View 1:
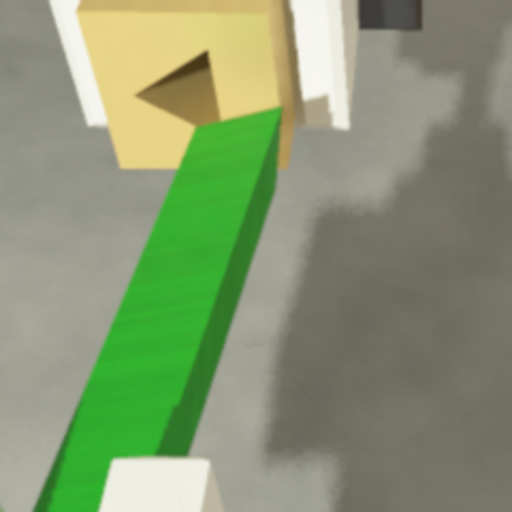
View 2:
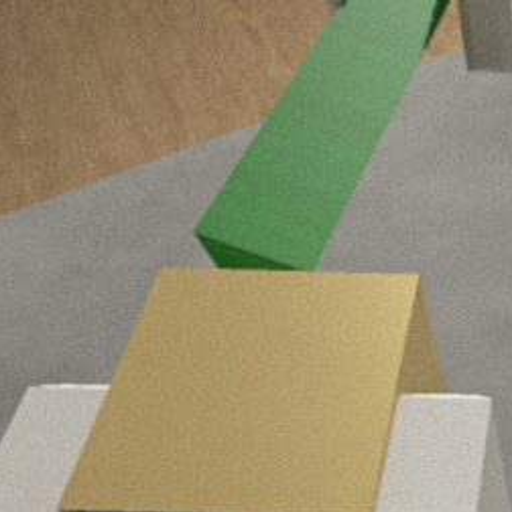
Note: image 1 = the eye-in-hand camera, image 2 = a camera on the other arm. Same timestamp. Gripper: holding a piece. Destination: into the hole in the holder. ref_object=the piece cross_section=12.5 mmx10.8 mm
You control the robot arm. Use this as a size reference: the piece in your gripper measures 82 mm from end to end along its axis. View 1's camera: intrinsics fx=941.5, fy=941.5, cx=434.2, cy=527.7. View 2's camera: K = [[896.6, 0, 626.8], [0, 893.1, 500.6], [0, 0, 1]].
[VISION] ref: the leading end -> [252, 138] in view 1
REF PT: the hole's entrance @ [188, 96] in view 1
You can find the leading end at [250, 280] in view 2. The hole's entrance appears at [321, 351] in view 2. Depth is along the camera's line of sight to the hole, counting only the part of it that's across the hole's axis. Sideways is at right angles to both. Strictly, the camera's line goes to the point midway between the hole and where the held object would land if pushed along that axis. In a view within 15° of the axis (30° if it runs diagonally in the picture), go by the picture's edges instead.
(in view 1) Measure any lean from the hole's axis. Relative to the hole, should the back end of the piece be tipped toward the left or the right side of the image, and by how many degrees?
Toward the right side, 5 degrees
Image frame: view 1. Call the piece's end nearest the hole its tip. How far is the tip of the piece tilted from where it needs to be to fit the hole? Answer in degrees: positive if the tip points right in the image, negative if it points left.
+5°
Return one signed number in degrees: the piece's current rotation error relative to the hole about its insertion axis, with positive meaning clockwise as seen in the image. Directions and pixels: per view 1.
11
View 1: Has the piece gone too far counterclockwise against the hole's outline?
No
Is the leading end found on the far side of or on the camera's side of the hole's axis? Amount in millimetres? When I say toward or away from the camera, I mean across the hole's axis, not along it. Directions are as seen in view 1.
camera's side, 4 mm
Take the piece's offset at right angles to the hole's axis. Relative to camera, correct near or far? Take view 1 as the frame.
Far
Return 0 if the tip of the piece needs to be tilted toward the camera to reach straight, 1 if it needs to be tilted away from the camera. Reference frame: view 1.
1
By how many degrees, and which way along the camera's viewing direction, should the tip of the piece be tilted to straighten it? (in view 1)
5° away from the camera
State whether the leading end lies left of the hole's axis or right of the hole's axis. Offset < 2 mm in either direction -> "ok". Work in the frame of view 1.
right
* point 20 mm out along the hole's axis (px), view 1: [164, 186]
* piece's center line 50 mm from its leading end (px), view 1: [141, 442]
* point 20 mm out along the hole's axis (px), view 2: [357, 222]
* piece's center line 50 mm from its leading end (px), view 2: [383, 45]
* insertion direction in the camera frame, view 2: [-0.02, 0.84, -0.54]
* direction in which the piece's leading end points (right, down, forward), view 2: [-0.13, 0.81, -0.57]
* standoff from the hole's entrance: 10 mm
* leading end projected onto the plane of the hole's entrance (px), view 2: [227, 347]
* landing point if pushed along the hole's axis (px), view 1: [260, 95]
